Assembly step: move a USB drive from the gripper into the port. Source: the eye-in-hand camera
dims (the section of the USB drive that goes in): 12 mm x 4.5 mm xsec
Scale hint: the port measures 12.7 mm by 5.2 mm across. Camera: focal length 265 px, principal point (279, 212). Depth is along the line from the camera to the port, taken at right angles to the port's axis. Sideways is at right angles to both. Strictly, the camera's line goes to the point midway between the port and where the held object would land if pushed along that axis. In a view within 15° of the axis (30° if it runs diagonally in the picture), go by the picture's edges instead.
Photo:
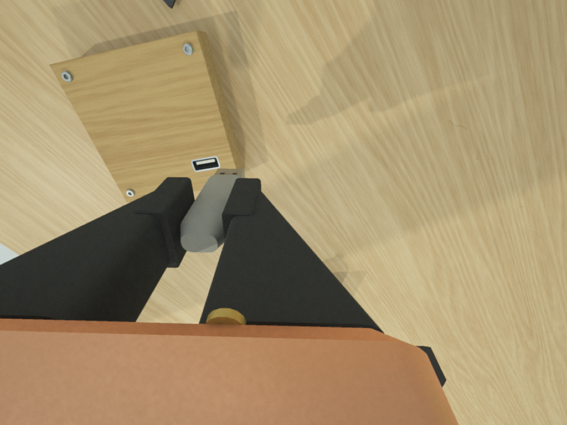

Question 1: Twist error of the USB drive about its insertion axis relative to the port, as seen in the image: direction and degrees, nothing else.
clockwise 10.6°

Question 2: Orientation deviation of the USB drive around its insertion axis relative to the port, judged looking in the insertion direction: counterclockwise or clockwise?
clockwise

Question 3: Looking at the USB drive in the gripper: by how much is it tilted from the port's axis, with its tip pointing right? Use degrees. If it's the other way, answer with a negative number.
0.9

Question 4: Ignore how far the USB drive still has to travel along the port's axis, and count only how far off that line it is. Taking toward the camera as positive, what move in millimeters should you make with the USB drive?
-10.8 mm

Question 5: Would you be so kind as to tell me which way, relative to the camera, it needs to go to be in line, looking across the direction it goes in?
Away from the camera
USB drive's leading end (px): (231, 173)
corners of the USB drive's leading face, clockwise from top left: (217, 168), (244, 168), (245, 178), (218, 177)
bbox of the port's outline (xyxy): [191, 157, 219, 170]
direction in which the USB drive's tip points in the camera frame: [0.03, -0.52, 0.85]
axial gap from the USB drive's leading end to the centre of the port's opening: 16.9 mm
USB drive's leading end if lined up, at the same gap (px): (196, 178)
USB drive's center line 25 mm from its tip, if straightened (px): (219, 200)
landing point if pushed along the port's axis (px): (237, 159)
